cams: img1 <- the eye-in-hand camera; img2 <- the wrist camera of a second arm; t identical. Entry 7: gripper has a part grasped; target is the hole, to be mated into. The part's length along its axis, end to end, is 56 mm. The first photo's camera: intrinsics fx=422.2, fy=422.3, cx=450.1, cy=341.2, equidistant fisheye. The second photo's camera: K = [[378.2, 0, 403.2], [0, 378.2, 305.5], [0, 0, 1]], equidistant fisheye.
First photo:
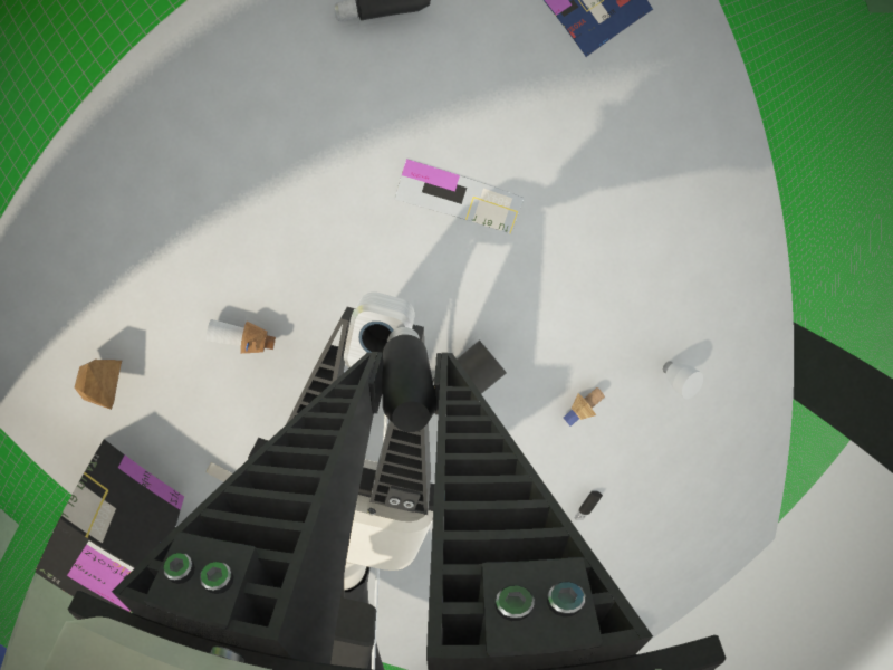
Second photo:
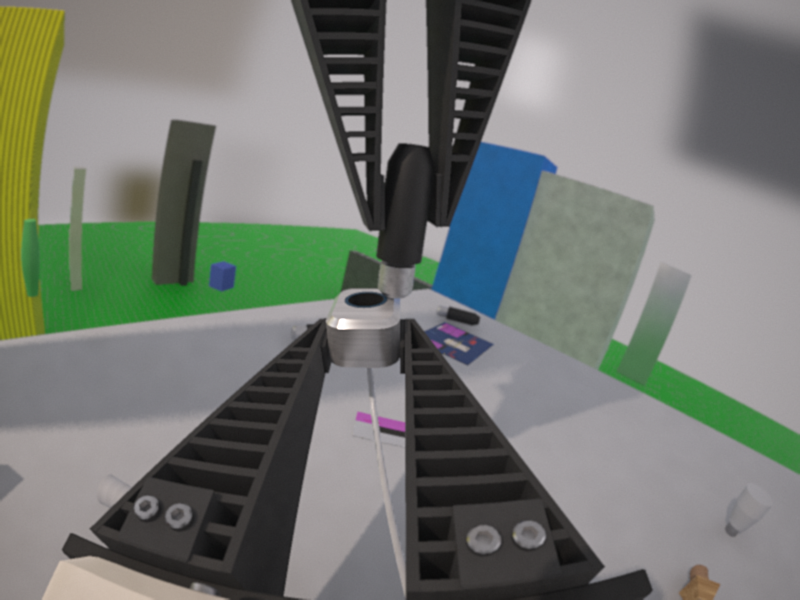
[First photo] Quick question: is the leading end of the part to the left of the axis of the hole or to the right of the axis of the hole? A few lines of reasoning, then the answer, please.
Tip at (403, 339), hole at (377, 338)
Gap along the axis ≈ 0.8 mm
Pushed straight in, it lands at (403, 339)
Its miss has a component of 25.1 px to the right
Scale that way ≈ 2.42 px/mm
Offset = 25.1 / 2.42 = 10.4 mm
So: right

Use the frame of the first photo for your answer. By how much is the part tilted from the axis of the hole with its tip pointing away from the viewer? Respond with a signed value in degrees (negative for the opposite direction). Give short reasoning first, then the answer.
Tip at (403, 339)
50 mm back along its center line: (409, 406)
If it were straight, that would be at (387, 410)
The difference has a component of 8.7 px toward the viewer
At about 2.66 px/mm, that's 8.7 / 2.66 = 3.3 mm
Its back end leans asin(3.3 / 50) = 4° that way, so its tip points away from the viewer
So: 4

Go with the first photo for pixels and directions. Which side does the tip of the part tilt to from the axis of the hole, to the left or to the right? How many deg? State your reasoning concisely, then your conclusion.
Tip at (403, 339)
50 mm back along its center line: (409, 406)
If it were straight, that would be at (387, 410)
The difference has a component of 20.5 px to the right
At about 3.27 px/mm, that's 20.5 / 3.27 = 6.3 mm
Its back end leans asin(6.3 / 50) = 7° that way, so its tip points to the left
So: 7° left
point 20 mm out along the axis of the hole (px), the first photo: (369, 361)
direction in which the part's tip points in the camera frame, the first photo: [-0.14, -0.41, 0.90]
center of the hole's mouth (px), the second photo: (365, 299)
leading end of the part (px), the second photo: (394, 294)
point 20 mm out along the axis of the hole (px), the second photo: (364, 247)
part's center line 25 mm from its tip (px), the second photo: (402, 229)
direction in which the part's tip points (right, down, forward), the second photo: [-0.13, 0.93, 0.34]
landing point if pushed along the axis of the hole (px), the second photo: (394, 296)

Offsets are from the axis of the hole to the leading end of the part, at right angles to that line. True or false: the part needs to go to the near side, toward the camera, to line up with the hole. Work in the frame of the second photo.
True

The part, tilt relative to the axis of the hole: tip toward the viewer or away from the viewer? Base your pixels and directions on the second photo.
toward

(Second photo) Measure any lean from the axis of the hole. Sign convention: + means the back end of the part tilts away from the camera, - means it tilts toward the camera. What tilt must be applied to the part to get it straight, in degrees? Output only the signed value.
-3

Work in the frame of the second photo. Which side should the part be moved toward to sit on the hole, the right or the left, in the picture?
left

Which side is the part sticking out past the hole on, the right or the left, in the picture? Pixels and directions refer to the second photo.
right
